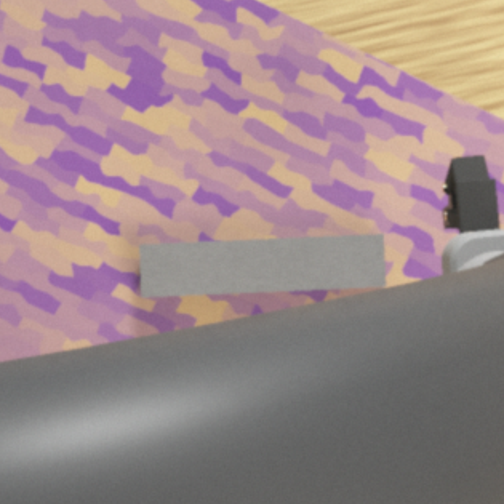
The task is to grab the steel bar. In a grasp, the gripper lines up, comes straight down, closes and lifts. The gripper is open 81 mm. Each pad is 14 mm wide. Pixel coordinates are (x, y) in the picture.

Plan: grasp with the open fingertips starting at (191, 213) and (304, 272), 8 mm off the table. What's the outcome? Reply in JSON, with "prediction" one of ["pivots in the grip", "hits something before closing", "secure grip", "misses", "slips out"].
{"prediction": "hits something before closing"}
